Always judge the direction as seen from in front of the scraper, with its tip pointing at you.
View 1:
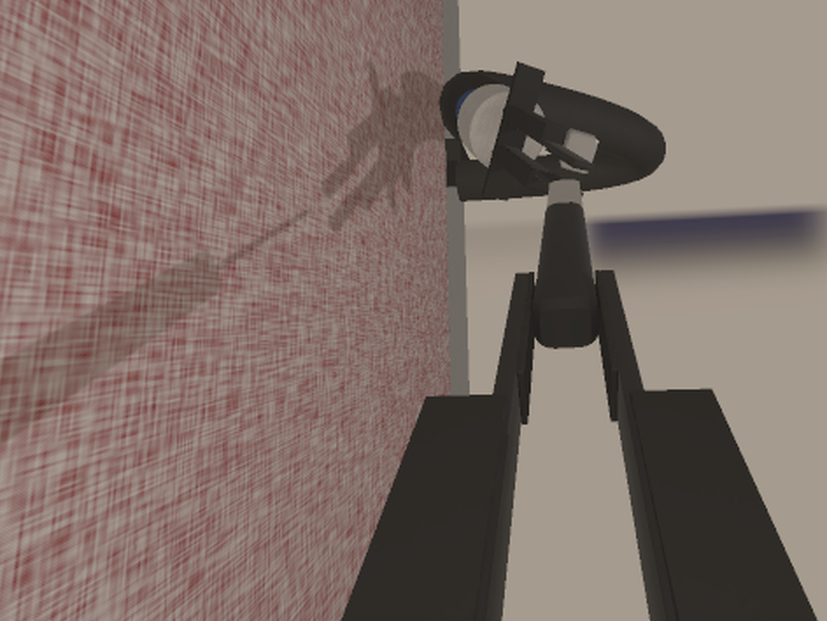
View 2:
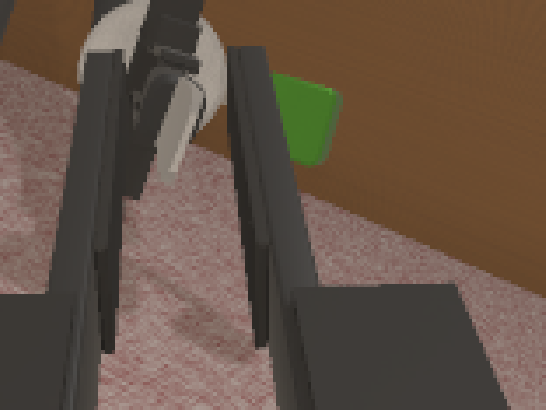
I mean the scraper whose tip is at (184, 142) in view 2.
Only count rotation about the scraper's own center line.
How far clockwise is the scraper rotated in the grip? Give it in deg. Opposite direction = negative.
2
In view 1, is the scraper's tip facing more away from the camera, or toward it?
Away
